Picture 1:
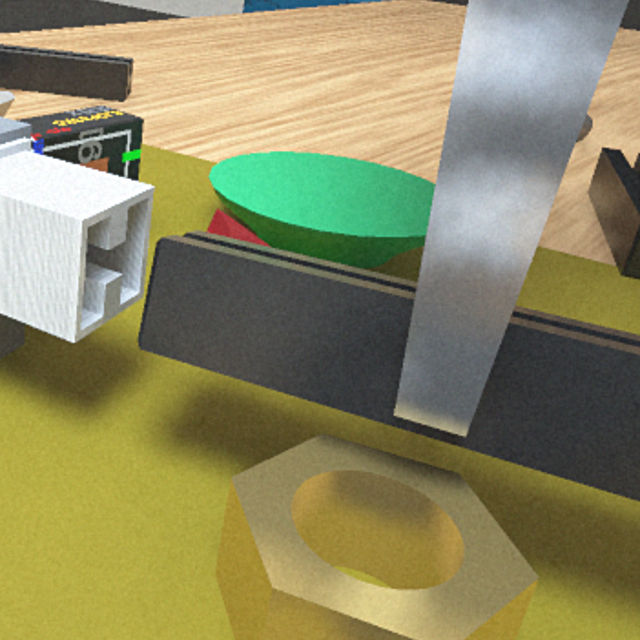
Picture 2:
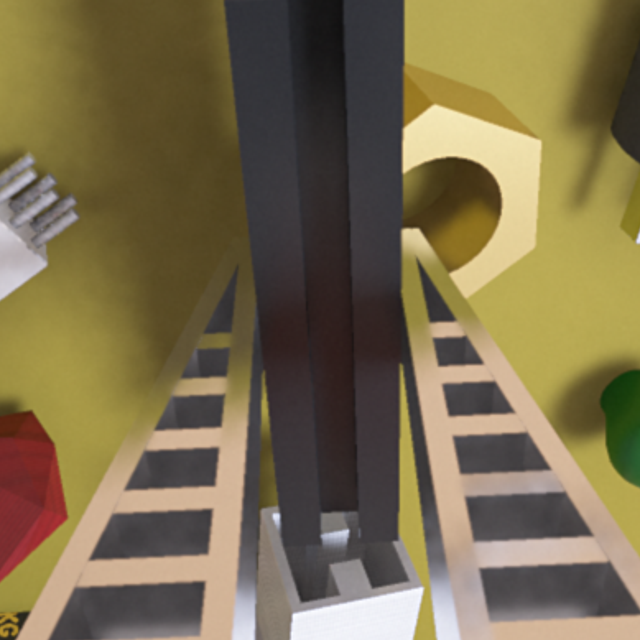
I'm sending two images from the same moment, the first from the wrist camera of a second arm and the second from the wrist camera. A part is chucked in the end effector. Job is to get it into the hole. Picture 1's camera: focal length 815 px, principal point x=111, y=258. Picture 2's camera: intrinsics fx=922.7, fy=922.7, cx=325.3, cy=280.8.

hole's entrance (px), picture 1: x=115, y=262
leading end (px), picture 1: x=164, y=285
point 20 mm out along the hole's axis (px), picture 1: x=209, y=294
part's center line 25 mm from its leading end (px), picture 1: x=296, y=320
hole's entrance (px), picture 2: x=339, y=546
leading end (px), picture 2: x=338, y=502
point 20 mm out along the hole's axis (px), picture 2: x=349, y=472
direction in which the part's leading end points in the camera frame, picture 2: [0.04, 0.80, 0.60]
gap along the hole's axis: 11 mm
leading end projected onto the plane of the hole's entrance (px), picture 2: x=334, y=541
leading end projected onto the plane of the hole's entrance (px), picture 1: x=116, y=268

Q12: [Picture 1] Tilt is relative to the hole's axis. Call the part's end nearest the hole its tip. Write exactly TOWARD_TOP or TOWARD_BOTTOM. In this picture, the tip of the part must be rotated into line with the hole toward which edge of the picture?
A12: TOWARD_TOP

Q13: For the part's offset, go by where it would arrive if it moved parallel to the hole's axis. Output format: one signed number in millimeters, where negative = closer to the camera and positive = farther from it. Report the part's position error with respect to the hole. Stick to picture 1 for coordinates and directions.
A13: 1

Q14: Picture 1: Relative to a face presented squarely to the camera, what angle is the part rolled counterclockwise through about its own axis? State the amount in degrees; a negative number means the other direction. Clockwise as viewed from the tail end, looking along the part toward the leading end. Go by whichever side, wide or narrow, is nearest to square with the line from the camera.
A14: 12

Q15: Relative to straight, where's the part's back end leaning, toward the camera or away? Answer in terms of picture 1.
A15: It's leaning away from the camera.

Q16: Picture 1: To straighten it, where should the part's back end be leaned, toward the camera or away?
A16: It should be leaned toward the camera.

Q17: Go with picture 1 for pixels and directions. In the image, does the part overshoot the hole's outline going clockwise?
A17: Yes.

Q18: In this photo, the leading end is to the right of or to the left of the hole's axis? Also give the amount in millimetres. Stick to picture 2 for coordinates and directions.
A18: 1 mm left

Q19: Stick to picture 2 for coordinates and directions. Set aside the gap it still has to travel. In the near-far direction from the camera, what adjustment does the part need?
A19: Move it nearer the camera.

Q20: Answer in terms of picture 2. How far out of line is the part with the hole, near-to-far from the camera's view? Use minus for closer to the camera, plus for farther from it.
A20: +1 mm
